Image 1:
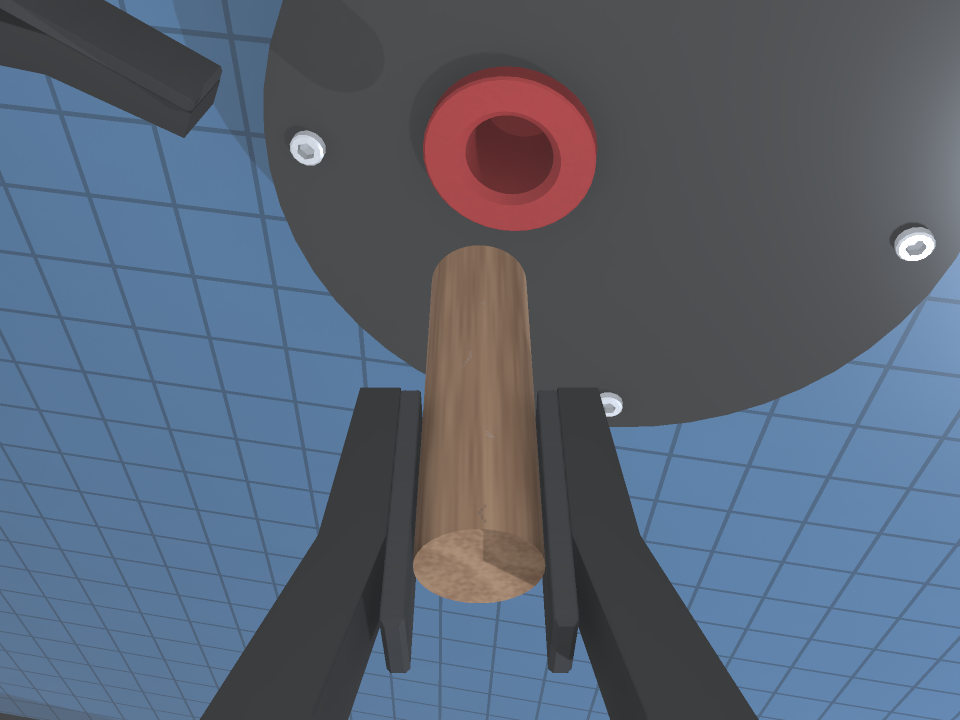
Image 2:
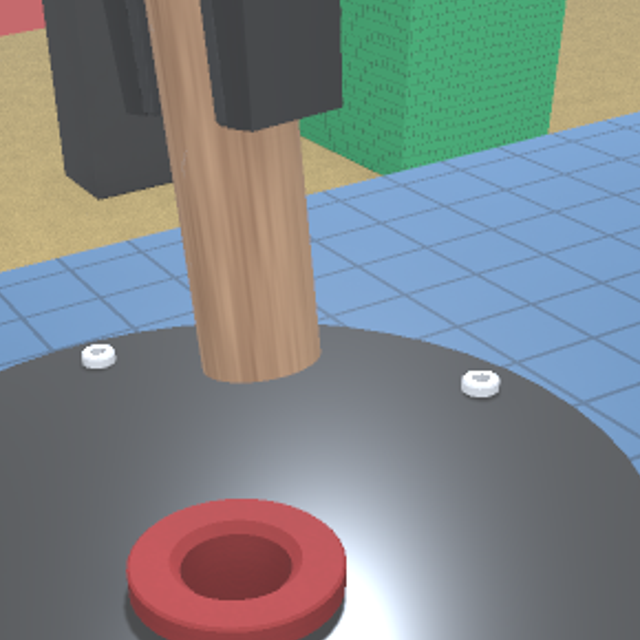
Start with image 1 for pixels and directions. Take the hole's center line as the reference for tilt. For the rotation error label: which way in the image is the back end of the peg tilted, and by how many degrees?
Right, 8°

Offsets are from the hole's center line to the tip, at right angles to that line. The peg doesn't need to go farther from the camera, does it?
No, it doesn't.

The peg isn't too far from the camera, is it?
Yes, it is.

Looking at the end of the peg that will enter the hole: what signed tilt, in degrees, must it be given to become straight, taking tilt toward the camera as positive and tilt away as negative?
3°

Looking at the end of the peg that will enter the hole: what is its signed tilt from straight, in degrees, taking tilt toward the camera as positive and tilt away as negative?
-3°
